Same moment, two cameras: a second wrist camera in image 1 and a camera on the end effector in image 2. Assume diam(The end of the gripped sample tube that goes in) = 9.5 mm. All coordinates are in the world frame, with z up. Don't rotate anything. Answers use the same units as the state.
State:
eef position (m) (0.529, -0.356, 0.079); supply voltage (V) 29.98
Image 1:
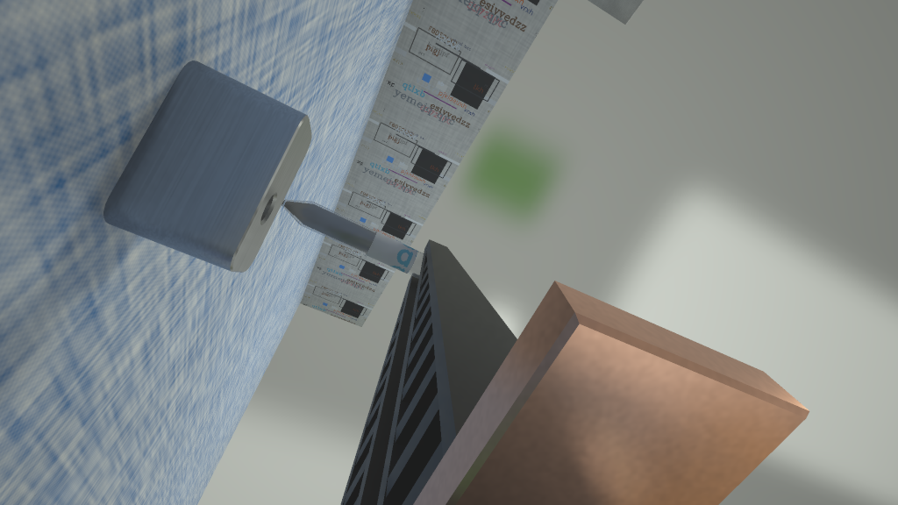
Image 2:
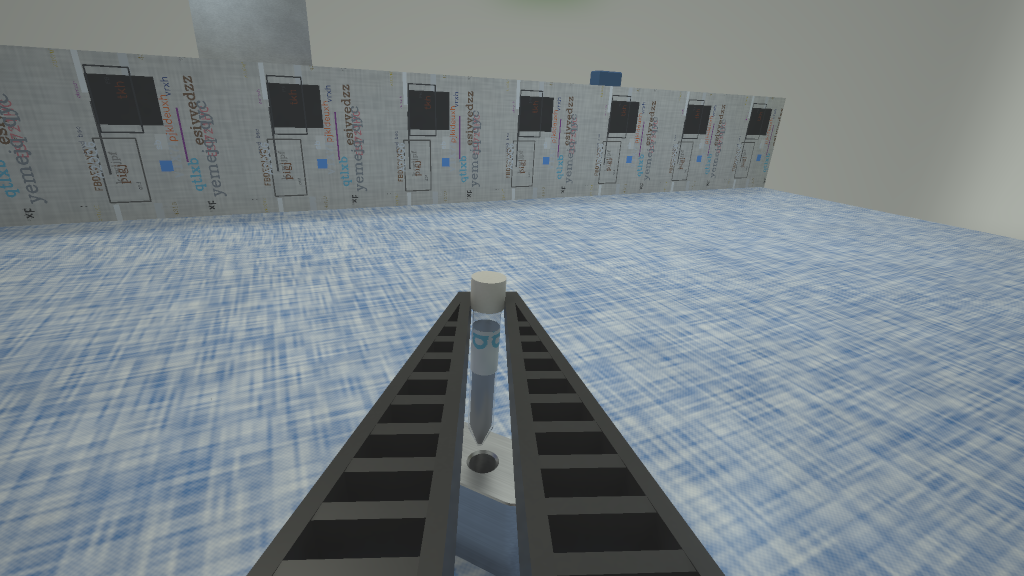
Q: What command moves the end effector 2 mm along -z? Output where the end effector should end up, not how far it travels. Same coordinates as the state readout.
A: (0.529, -0.356, 0.077)
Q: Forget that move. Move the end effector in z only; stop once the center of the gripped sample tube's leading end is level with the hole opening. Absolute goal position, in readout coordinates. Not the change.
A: (0.529, -0.356, 0.077)
